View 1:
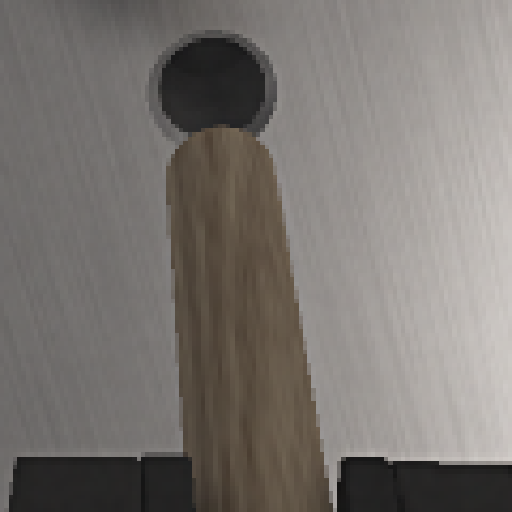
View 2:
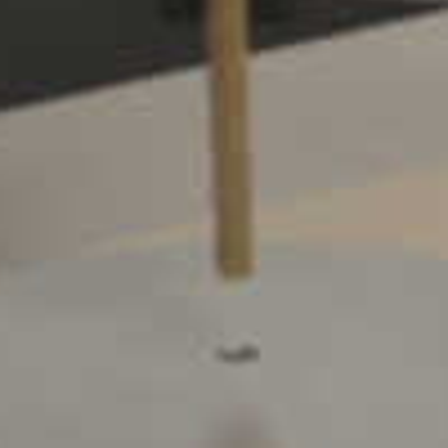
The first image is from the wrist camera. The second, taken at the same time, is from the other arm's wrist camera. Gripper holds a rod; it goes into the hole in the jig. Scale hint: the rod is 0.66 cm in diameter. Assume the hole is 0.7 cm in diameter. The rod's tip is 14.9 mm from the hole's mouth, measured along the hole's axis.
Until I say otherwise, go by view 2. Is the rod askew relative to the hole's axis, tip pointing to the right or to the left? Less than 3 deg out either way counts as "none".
none
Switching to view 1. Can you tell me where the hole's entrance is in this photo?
(212, 92)
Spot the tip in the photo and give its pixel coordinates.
(221, 178)
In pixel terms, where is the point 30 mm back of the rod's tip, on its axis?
(247, 402)
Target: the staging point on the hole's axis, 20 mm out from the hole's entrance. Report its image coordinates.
(227, 210)
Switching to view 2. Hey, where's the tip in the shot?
(234, 274)
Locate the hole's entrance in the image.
(238, 353)
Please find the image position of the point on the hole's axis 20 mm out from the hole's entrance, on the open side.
(234, 246)
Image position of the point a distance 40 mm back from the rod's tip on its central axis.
(227, 40)
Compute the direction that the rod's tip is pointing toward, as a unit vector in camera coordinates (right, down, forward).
[-0.01, 0.88, 0.48]
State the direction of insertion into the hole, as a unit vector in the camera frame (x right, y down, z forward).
[-0.01, 0.88, 0.48]
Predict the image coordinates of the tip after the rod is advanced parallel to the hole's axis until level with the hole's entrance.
(237, 353)
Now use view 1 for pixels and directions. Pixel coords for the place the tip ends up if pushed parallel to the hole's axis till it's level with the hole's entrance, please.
(210, 93)
